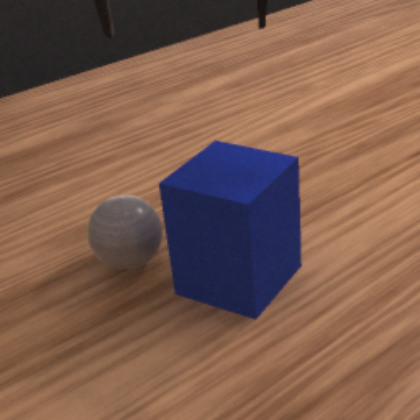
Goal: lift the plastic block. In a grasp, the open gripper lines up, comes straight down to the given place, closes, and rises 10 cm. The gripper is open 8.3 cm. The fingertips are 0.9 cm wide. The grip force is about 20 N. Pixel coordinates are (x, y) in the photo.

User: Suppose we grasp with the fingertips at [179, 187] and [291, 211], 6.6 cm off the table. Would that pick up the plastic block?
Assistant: Yes
